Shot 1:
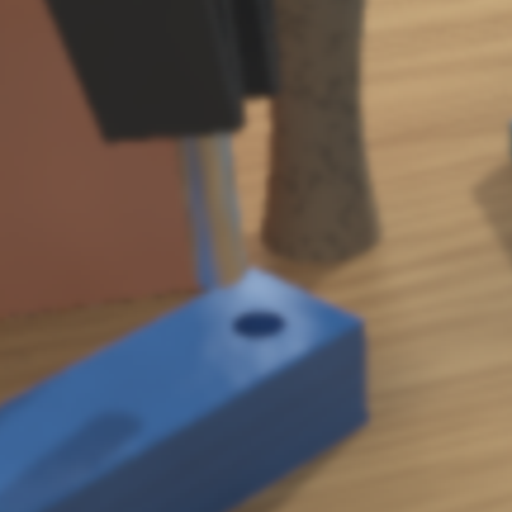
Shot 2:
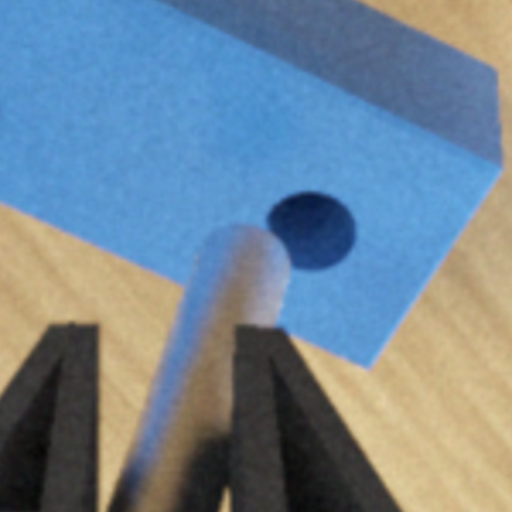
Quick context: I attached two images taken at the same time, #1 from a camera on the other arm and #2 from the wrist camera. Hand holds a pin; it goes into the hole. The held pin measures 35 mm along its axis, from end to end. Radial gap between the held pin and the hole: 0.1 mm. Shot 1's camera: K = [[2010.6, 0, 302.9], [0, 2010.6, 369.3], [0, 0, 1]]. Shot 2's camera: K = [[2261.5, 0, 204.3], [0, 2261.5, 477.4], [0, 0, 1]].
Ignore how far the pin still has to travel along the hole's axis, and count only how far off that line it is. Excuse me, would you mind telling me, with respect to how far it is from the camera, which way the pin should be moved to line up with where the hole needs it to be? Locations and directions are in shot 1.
Farther from the camera
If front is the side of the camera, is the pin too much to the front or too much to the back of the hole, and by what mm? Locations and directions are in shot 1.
Too much to the front, 3 mm.
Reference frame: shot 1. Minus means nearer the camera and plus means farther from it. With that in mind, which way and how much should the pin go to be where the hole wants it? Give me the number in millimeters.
+3 mm
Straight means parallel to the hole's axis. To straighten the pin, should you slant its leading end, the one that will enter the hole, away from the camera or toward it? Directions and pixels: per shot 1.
toward
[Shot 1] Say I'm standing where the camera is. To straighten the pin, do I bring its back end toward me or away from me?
Away
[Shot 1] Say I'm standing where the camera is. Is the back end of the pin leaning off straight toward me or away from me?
Toward
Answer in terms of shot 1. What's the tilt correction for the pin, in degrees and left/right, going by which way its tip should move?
3° left
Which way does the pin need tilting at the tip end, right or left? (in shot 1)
Left
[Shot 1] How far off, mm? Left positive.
4 mm
